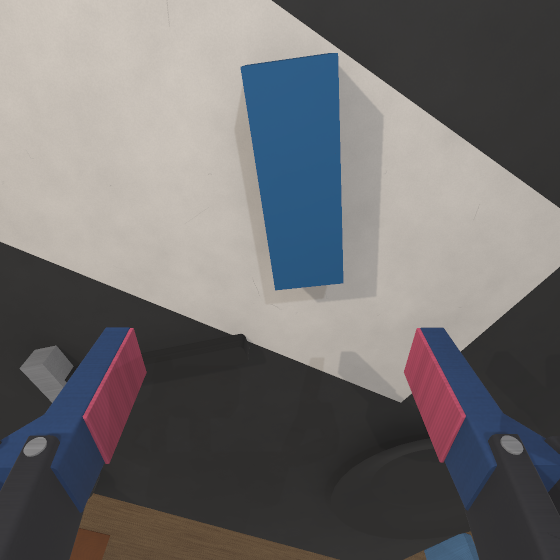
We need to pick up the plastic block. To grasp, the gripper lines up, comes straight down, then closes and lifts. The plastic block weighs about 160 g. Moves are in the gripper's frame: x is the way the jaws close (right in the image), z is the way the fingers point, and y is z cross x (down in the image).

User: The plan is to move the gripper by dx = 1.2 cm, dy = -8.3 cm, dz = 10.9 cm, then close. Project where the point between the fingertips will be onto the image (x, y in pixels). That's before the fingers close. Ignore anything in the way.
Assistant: [301, 73]

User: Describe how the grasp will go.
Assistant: It's held firmly, and lifts cleanly.
